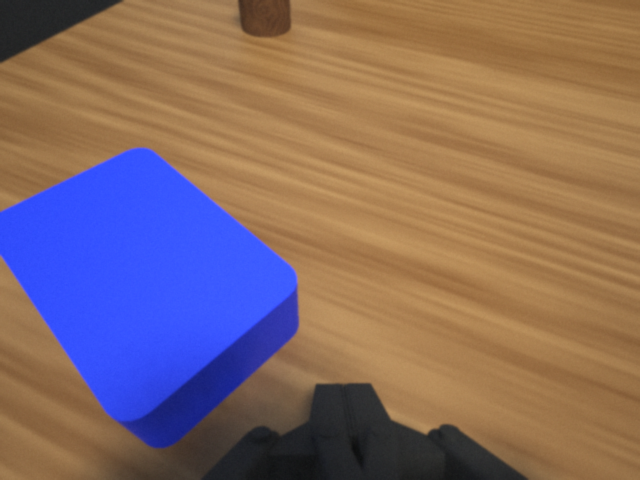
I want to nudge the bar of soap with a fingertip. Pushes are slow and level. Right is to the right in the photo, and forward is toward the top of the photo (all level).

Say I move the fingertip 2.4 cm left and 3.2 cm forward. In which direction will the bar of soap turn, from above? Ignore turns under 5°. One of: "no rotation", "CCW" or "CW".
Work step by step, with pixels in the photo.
The push goes from (343, 402) to (271, 307).
In the photo, it goes mostly up.
The center of mass is at (148, 274). Projected to the push's height, it's at (157, 289).
The push's line passes right of the center of mass.
Pushing up, right of the center of mass, turns it counterclockwise.
Answer: CCW

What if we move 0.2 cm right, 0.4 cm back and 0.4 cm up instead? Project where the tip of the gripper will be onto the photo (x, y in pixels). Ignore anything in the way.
(351, 410)

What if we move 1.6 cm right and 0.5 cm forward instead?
(394, 384)

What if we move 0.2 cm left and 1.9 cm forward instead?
(334, 343)
